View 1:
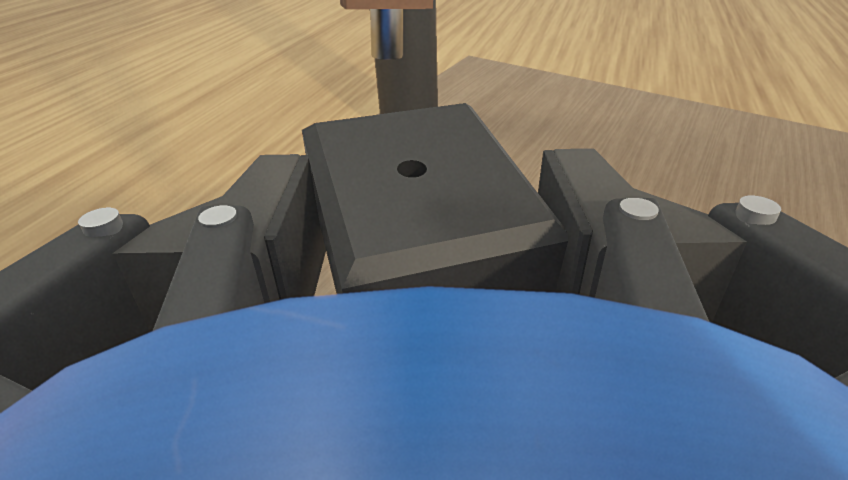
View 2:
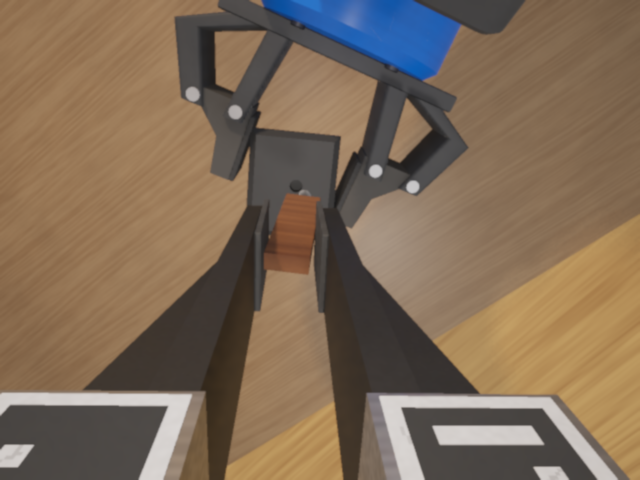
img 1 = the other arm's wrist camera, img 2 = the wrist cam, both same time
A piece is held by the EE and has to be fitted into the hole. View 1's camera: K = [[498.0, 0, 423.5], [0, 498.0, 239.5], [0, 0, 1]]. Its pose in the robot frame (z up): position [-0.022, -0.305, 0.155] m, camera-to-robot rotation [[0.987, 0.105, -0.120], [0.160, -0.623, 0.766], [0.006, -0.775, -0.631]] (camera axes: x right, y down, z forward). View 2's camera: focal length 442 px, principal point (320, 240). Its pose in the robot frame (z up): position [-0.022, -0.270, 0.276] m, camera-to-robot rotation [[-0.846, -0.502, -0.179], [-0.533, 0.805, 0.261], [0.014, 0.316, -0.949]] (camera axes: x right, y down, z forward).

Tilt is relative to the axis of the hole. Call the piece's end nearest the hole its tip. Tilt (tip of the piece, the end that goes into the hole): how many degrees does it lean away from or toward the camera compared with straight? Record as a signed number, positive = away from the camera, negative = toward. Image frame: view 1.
-12°

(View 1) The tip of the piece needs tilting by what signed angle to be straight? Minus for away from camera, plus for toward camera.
-12°
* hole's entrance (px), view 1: (412, 168)
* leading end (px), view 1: (387, 56)
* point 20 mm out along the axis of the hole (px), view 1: (413, 39)
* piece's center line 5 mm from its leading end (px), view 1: (386, 14)
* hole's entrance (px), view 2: (296, 186)
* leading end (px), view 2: (304, 195)
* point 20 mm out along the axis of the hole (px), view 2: (294, 194)
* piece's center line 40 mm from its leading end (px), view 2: (290, 249)
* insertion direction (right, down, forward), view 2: [-0.03, -0.25, 0.97]
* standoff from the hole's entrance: 17.9 mm
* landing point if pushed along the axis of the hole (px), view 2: (305, 188)
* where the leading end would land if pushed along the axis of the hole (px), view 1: (390, 169)

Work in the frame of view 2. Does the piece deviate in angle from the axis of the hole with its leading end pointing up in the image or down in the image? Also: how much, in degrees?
up, 11 deg

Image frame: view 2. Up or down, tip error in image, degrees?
Up 11°
